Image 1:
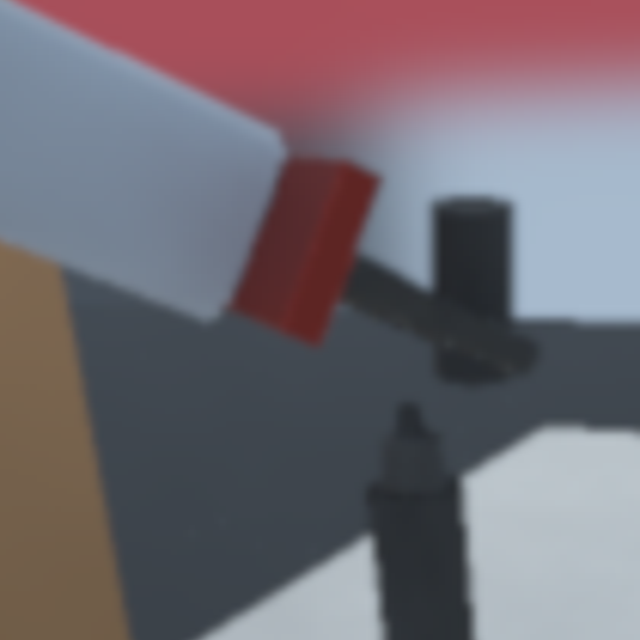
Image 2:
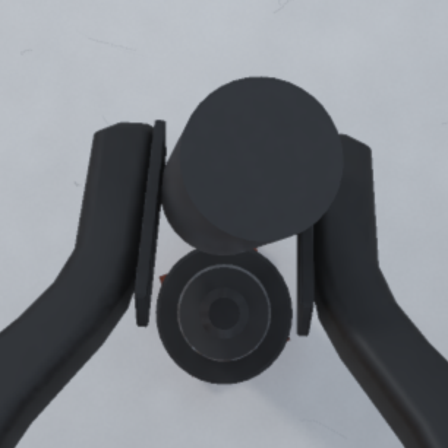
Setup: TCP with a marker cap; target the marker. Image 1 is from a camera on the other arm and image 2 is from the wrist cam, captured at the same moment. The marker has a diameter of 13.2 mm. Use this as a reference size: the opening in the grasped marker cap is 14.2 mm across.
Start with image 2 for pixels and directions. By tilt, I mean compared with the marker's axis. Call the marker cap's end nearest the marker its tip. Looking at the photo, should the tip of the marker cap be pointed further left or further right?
It should be pointed further right.

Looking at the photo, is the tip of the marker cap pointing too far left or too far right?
It's pointing too far left.

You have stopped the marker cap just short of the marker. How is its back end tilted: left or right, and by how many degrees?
Right, 7°

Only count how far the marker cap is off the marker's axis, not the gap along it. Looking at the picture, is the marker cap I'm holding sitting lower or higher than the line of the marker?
higher

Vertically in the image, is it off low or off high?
High
